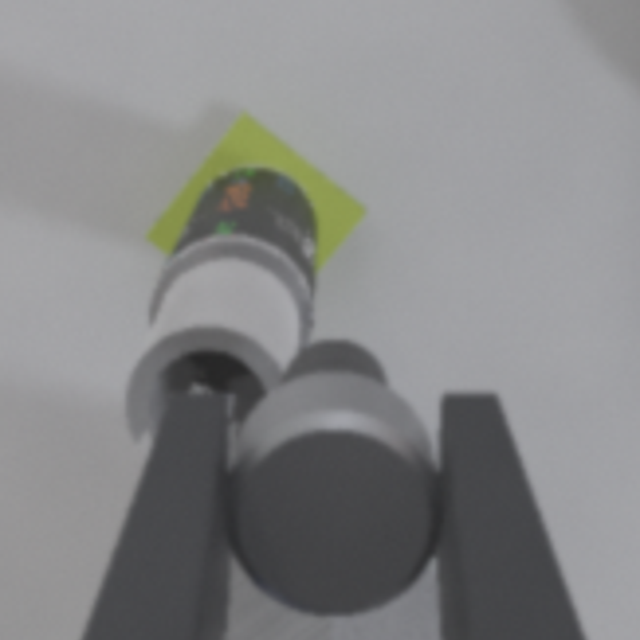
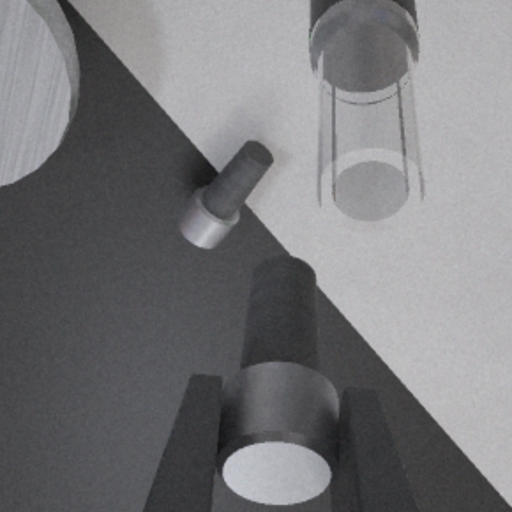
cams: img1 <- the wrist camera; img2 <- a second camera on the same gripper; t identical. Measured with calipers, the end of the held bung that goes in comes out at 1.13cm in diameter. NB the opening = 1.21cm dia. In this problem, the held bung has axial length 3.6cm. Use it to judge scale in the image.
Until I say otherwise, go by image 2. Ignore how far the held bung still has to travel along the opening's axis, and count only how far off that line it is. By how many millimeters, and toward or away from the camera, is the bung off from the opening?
4.1 mm away from the camera.
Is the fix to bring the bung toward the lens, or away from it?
Toward the lens, 4.1 mm.
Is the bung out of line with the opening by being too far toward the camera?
No
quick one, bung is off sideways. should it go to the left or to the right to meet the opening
to the right
